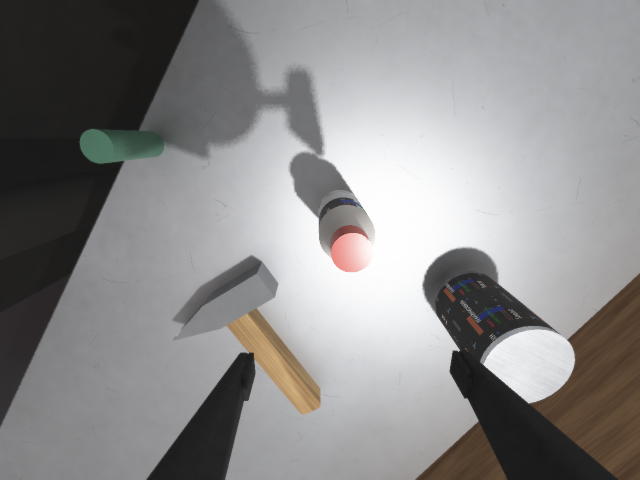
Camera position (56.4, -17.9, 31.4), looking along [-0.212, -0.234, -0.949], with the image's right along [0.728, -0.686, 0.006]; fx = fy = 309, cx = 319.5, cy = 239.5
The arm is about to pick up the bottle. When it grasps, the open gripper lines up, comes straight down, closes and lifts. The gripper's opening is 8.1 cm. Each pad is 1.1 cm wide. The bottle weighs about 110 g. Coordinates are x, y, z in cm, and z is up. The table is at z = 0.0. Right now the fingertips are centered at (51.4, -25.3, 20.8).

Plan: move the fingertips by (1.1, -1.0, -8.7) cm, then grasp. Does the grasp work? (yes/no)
no

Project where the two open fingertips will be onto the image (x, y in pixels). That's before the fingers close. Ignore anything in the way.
(301, 273) and (420, 272)

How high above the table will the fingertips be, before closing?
12.1 cm

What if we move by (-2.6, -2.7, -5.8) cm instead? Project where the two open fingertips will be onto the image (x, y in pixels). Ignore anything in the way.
(276, 348) and (405, 346)

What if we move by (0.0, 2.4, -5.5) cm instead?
(242, 270) and (386, 269)

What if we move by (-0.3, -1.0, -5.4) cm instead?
(281, 312) and (418, 311)
